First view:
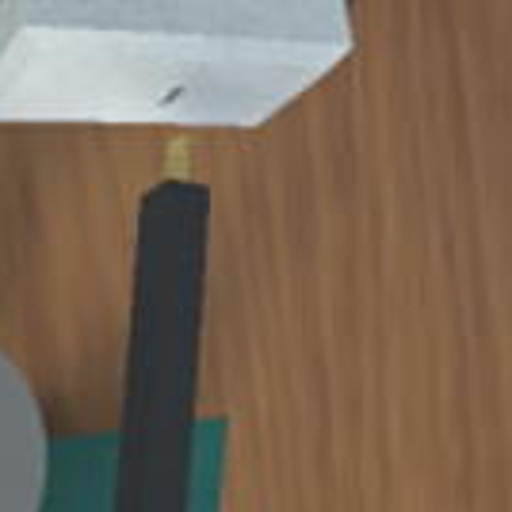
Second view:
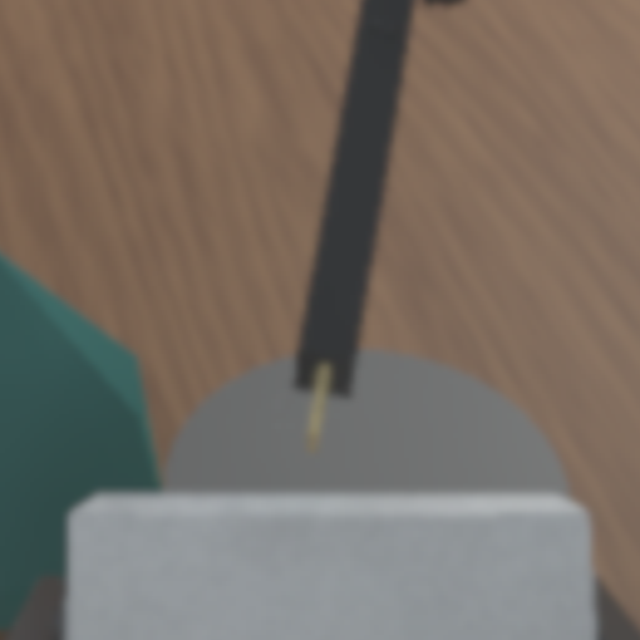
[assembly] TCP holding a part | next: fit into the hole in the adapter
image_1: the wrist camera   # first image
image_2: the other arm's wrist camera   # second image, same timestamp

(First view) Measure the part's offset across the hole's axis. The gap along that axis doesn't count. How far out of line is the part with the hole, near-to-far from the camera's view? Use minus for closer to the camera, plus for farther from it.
-2.9 mm
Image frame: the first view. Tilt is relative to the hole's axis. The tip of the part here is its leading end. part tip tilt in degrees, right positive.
11
